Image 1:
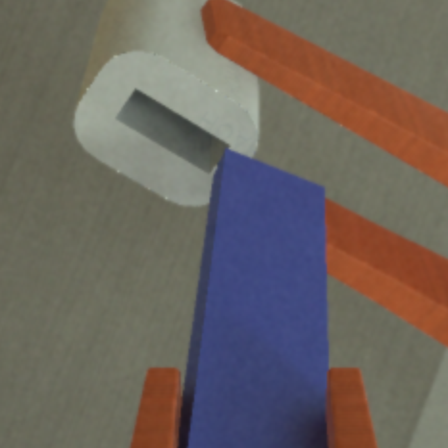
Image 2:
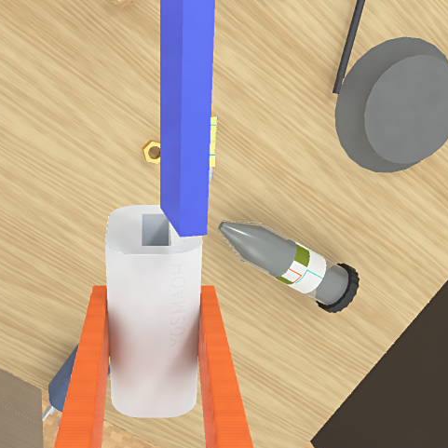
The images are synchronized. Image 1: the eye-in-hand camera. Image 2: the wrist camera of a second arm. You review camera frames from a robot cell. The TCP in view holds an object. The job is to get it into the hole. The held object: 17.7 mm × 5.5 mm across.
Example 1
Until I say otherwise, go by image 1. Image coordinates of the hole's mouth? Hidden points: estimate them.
(173, 132)
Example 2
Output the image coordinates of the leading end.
(268, 180)
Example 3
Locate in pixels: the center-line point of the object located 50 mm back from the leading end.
(259, 354)
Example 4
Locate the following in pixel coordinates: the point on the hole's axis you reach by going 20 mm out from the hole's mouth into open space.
(166, 189)
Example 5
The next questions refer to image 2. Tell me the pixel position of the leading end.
(182, 221)
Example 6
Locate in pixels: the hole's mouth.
(155, 228)
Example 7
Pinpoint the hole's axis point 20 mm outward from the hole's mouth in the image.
(155, 146)
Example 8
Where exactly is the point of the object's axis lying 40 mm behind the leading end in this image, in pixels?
(185, 14)
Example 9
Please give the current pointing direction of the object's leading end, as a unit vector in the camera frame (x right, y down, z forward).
[0.00, 0.92, 0.39]
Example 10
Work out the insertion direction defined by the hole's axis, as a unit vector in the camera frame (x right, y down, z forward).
[0.00, 0.90, 0.43]
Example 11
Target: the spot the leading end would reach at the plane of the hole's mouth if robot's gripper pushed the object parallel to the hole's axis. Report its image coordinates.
(181, 258)
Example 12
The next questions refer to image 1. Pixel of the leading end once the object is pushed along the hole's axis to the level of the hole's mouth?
(268, 156)
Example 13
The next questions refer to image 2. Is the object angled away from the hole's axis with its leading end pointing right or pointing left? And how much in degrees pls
0°
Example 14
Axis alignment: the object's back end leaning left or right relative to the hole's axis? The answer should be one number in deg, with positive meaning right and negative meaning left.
0
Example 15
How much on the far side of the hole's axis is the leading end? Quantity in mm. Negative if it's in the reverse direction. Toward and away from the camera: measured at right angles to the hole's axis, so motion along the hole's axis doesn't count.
-15.8
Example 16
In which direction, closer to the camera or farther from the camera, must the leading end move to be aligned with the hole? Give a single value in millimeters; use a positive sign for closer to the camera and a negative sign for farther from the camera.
-15.8
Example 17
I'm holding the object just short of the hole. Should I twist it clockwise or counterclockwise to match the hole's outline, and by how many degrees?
Clockwise, 11 degrees.
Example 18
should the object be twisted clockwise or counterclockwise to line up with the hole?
clockwise
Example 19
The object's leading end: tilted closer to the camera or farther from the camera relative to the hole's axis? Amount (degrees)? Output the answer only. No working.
closer, 2°
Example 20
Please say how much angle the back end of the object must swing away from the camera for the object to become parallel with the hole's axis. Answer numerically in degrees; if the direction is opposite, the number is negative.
-2
